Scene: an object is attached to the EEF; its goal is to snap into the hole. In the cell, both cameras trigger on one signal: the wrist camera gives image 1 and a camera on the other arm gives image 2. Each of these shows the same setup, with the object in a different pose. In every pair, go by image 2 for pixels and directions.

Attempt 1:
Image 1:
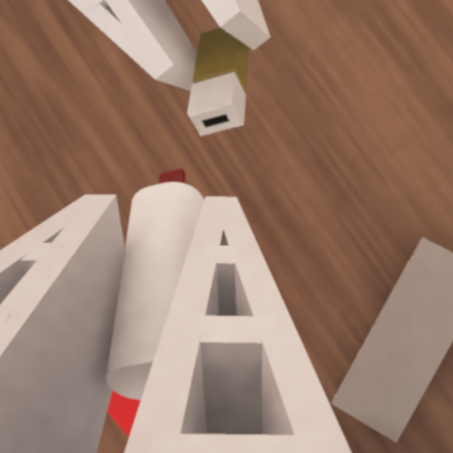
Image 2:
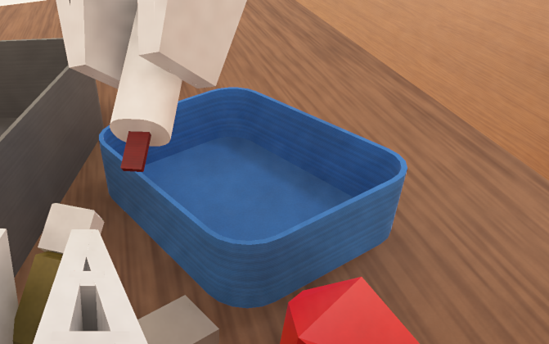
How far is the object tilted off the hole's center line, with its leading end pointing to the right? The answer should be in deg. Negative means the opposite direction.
4
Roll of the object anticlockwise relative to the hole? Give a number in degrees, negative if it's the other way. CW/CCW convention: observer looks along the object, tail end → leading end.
-4
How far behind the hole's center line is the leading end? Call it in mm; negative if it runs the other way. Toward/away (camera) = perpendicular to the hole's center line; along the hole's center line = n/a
-2.1

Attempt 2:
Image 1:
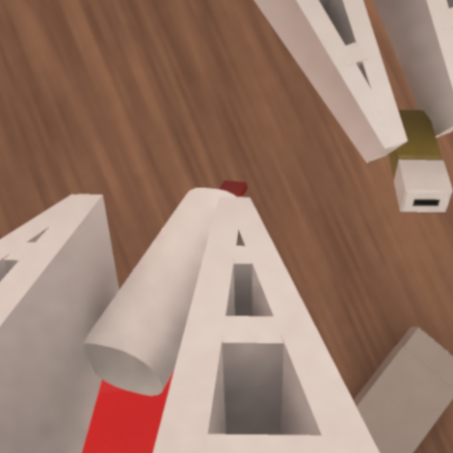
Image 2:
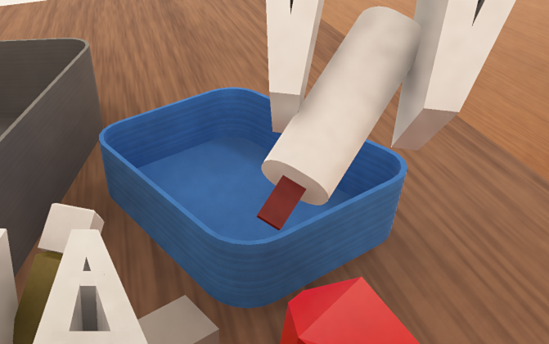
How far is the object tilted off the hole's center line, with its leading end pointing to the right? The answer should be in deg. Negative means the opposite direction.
-19
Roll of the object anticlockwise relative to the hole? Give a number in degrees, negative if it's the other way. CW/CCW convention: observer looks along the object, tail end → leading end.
12
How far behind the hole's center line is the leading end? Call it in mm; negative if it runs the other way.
-13.1
